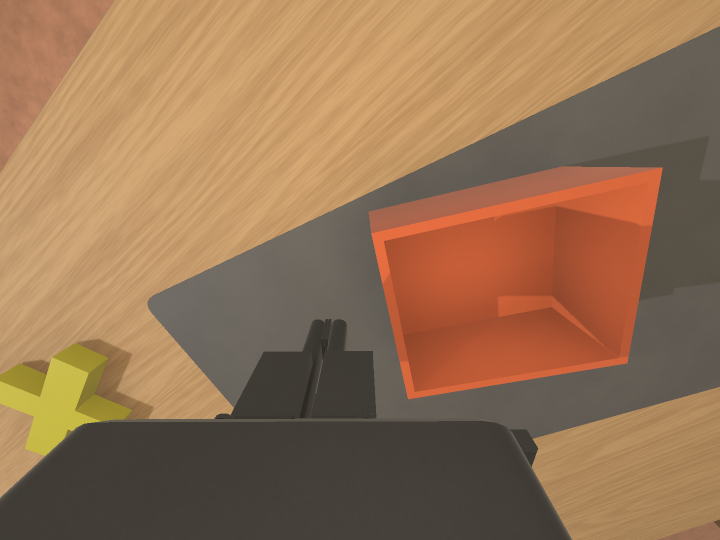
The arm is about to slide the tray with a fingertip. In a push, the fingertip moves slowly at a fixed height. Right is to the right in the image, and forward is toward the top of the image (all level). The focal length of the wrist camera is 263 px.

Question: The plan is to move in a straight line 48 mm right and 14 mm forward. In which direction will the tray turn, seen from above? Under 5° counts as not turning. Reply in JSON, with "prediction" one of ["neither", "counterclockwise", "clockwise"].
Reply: {"prediction": "neither"}

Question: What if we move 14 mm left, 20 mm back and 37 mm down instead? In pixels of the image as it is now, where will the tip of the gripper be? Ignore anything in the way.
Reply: (315, 323)
